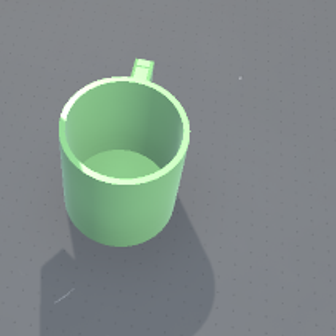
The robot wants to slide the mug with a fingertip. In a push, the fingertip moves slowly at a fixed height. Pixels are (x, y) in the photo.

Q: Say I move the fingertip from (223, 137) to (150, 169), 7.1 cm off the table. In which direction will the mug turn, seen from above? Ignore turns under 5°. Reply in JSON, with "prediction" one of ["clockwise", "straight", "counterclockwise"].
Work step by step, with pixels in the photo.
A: In the photo, it goes mostly left.
The center of mass is at (123, 160). Projected to the push's height, it's at (125, 126).
The push's line passes below the center of mass.
Pushing left, below the center of mass, turns it clockwise.
Answer: {"prediction": "clockwise"}
